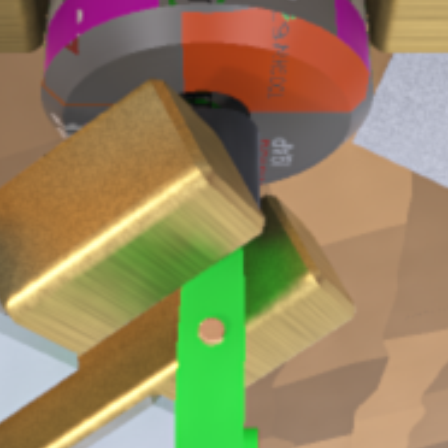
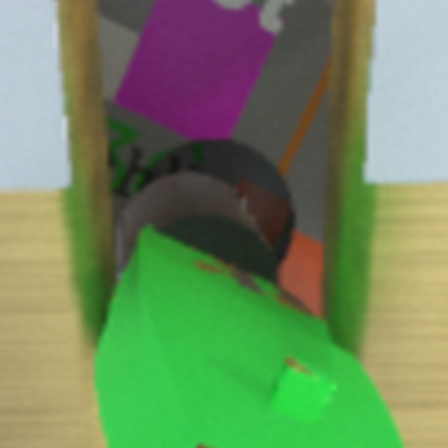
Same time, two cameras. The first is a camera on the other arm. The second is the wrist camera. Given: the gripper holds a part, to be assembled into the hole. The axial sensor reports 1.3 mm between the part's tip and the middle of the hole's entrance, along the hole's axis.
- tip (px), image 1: [217, 132]
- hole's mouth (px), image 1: [201, 117]
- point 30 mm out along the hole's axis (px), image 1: [200, 404]
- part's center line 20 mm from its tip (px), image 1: [212, 306]
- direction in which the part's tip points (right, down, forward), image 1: [0.03, -0.83, 0.55]
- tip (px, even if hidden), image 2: [186, 244]
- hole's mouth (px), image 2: [213, 222]
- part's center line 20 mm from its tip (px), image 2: [223, 351]
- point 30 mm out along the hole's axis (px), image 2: [214, 379]
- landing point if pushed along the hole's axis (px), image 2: [187, 238]
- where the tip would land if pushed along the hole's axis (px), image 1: [217, 122]

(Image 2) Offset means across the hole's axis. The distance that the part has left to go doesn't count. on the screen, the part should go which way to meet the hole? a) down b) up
b

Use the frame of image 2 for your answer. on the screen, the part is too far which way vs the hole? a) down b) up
a

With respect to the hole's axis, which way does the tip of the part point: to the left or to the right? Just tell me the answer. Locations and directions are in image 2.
left

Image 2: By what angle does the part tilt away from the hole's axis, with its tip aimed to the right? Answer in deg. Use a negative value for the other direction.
-6

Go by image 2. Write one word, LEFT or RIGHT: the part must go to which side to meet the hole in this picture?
RIGHT

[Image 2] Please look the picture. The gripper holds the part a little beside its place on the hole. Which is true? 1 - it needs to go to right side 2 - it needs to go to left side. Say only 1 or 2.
1

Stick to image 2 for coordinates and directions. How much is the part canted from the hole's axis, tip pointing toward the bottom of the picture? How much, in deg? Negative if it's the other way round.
-1
